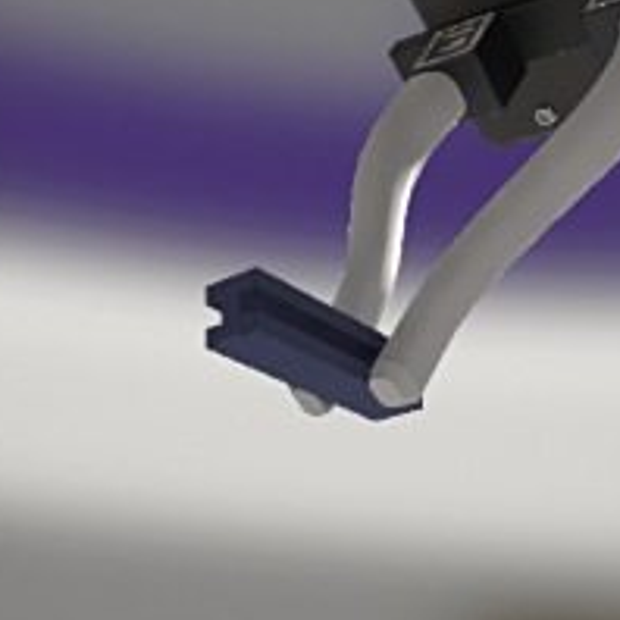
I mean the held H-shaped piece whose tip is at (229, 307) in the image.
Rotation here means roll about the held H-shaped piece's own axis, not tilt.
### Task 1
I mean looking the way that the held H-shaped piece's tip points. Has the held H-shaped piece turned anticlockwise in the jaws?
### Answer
no
